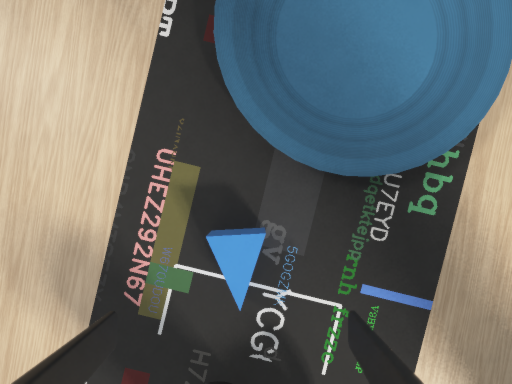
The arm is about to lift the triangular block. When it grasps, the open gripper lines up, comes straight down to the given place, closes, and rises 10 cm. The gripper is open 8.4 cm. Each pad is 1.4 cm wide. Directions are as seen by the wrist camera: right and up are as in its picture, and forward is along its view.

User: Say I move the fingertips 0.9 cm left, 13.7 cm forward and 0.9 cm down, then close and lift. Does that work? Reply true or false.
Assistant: true

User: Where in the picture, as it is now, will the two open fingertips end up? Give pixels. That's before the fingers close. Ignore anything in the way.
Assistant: (179, 266) and (287, 266)

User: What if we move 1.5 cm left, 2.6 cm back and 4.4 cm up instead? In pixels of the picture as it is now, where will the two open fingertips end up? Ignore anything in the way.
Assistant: (29, 209) and (321, 208)

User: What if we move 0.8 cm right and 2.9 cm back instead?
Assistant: (101, 371) and (406, 371)
